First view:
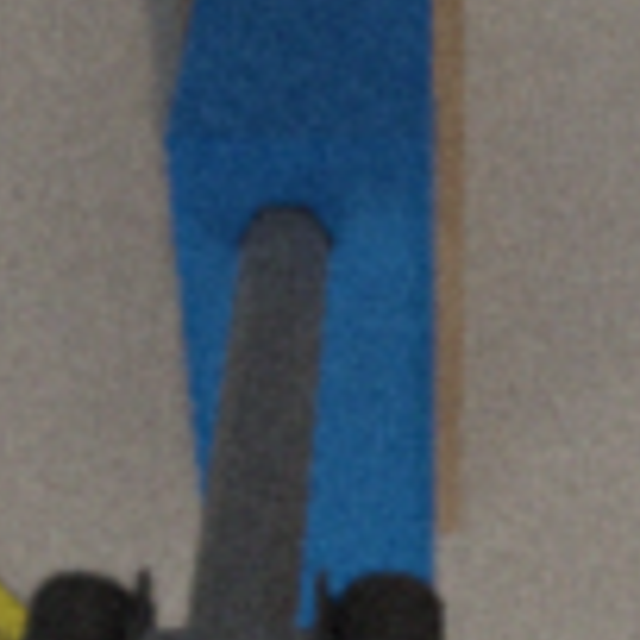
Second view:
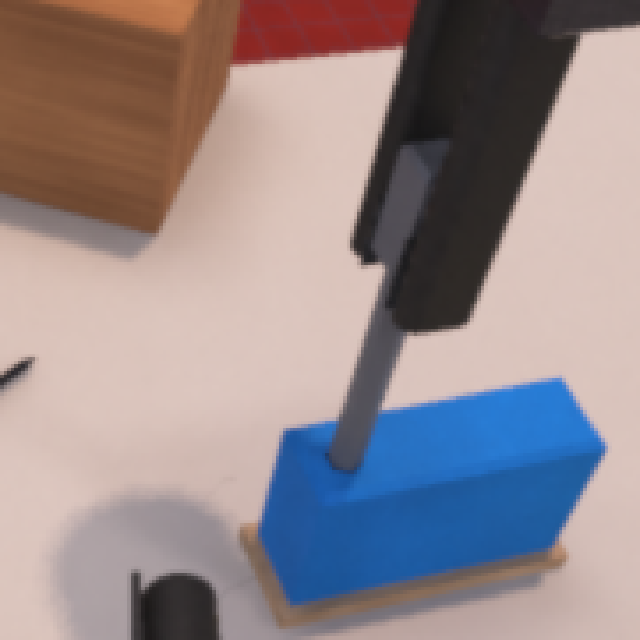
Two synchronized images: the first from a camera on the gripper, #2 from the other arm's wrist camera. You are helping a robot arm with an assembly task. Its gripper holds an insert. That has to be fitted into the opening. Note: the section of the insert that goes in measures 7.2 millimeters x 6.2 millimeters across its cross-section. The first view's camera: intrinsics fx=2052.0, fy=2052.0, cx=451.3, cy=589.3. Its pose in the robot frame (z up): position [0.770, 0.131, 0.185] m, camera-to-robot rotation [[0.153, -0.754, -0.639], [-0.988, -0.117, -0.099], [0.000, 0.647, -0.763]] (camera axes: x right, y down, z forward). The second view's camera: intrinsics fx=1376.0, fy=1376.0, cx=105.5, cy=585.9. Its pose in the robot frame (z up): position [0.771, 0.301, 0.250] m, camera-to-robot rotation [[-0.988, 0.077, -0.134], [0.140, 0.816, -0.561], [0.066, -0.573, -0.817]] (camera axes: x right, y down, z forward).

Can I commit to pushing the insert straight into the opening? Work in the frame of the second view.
Yes. It's lined up and straight, so push it straight in.
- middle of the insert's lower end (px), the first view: (286,245)
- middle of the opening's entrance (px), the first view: (286,242)
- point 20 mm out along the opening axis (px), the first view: (269,385)
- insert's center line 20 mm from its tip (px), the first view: (269,389)
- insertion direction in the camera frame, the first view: [0.00, -0.65, 0.76]
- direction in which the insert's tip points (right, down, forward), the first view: [0.00, -0.65, 0.76]
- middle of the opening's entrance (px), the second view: (344,458)
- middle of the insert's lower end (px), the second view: (345,458)
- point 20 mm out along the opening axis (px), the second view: (366,390)
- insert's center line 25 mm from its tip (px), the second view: (373,371)
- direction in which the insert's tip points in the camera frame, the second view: [-0.07, 0.57, 0.82]
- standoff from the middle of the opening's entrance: 0 mm
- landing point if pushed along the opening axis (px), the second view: (344,458)
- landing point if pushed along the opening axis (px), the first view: (286,244)
